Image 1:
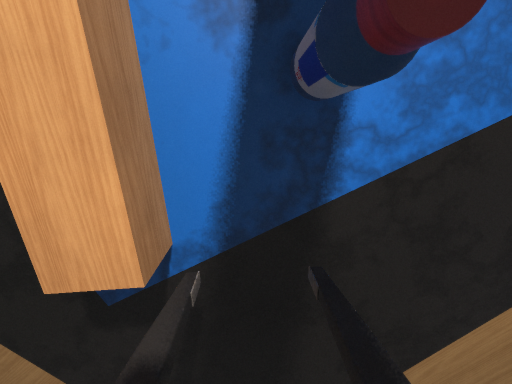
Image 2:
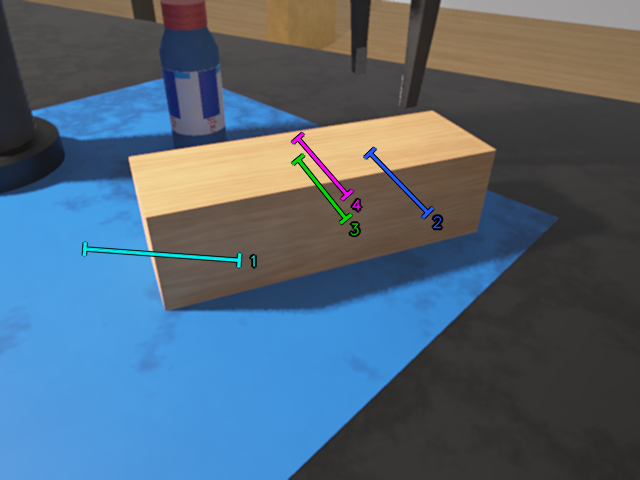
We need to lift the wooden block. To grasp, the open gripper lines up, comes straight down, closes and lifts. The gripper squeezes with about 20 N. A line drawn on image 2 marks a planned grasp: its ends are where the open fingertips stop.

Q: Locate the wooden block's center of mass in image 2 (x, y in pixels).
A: [316, 197]
